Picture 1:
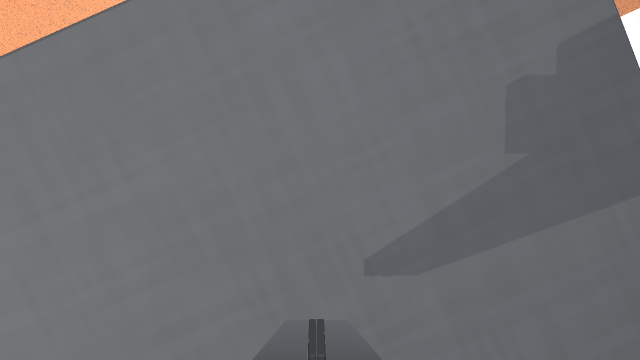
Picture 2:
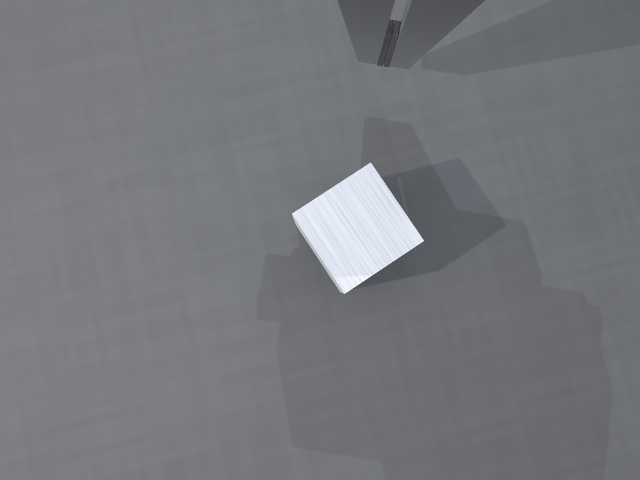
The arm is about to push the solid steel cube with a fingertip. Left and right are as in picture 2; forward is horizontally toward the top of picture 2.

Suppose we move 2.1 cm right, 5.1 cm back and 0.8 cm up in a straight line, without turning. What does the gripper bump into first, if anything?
Nothing
